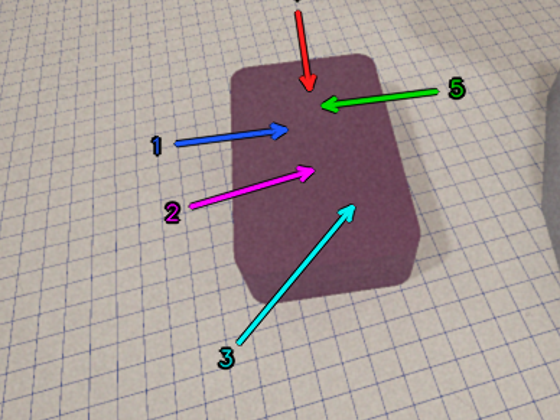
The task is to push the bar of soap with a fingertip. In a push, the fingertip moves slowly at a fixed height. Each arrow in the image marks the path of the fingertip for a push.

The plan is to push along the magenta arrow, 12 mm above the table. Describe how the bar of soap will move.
It slides along with almost no turn.
